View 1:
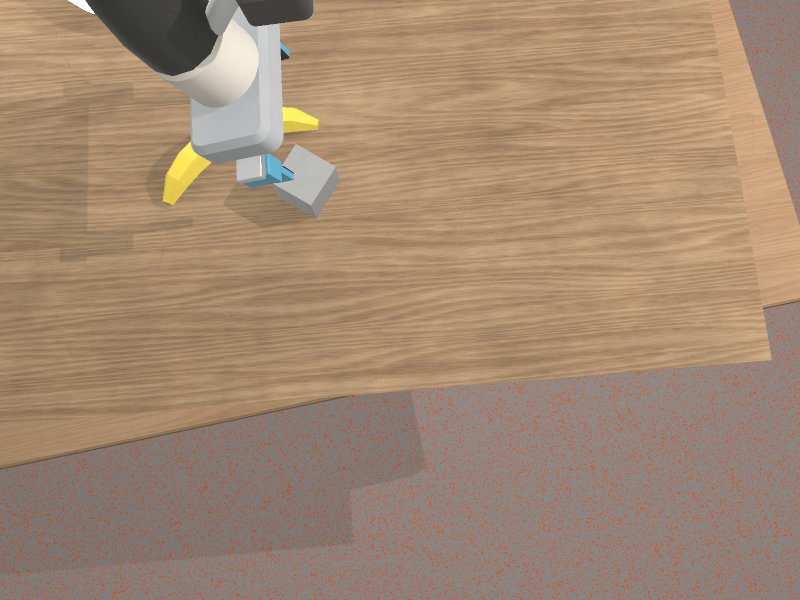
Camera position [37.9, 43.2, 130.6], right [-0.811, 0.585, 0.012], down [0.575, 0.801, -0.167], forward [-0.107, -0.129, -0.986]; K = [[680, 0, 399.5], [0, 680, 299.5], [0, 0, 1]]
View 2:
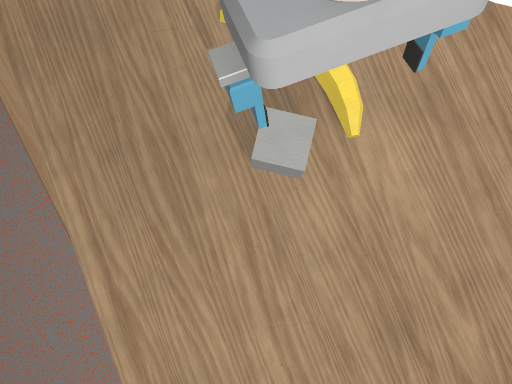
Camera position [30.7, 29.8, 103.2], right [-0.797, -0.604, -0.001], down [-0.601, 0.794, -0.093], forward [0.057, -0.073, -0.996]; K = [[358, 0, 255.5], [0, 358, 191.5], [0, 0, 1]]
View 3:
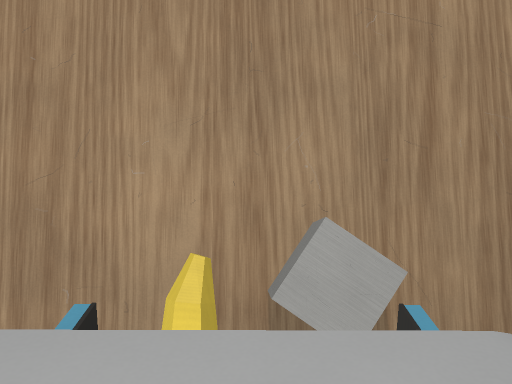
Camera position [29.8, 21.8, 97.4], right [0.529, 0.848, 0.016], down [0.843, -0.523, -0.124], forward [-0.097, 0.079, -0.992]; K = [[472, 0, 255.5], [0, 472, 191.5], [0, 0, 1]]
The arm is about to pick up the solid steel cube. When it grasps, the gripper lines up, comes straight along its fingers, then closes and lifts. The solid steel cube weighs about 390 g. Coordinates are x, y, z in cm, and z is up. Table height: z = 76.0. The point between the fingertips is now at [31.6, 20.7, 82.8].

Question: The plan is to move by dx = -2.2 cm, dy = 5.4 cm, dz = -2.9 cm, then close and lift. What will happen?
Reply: The fingers miss it, and close on air.

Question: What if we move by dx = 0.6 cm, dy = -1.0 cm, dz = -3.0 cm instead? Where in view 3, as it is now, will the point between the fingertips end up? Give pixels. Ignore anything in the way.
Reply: [232, 341]

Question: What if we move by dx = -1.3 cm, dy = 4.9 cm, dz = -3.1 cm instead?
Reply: [339, 210]

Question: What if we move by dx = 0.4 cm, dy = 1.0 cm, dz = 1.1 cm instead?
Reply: [286, 320]

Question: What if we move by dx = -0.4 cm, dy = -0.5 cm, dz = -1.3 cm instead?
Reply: [228, 314]

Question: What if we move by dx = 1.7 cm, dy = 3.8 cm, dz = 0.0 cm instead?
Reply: [385, 304]

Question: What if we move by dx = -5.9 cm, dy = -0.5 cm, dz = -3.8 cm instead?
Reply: [158, 183]

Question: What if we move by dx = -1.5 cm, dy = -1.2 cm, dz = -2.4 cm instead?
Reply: [197, 294]
